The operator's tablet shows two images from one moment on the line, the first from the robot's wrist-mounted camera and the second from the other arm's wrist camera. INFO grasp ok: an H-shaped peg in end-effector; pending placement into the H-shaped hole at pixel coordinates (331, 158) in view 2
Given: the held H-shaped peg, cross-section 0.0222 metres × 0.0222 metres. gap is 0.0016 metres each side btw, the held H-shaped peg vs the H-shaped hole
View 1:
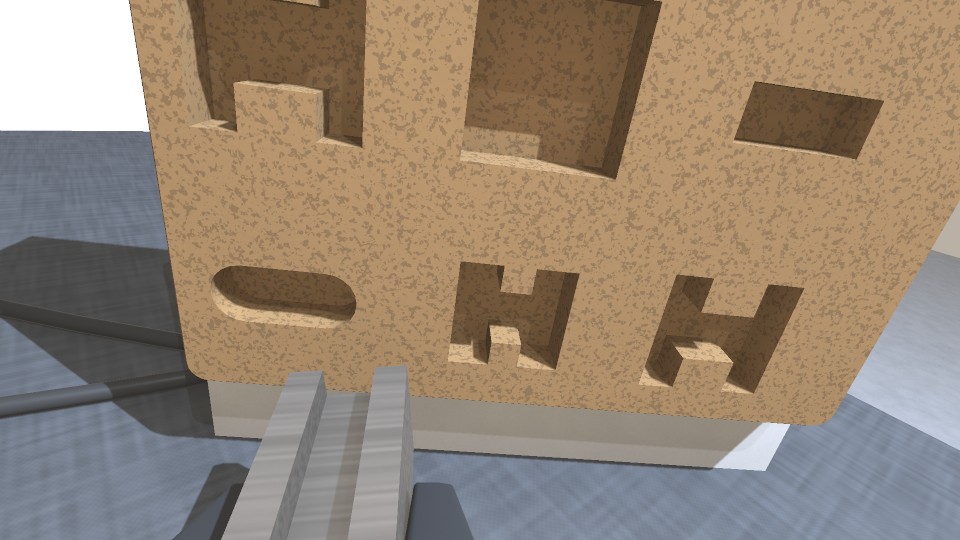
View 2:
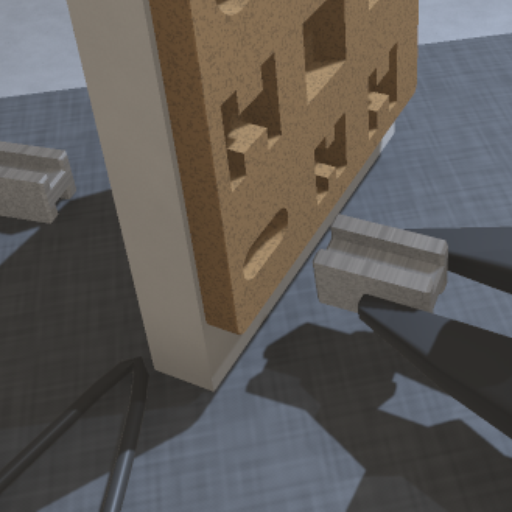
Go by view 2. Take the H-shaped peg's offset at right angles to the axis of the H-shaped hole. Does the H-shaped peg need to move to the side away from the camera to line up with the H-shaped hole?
Yes

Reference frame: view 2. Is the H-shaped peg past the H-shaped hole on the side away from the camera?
No

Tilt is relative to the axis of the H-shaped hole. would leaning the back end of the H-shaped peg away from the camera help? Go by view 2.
no

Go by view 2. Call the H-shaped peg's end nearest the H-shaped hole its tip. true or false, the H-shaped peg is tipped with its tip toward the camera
true

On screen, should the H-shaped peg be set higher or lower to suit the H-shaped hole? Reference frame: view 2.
higher

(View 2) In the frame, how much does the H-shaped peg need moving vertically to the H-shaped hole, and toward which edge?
34 mm, toward the top edge

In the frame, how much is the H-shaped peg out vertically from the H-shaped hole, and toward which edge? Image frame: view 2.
34 mm, toward the bottom edge

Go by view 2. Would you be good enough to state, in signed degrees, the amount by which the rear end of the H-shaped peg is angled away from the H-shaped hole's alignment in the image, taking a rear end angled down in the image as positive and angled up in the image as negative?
-2°

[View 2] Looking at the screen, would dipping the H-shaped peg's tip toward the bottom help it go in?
No
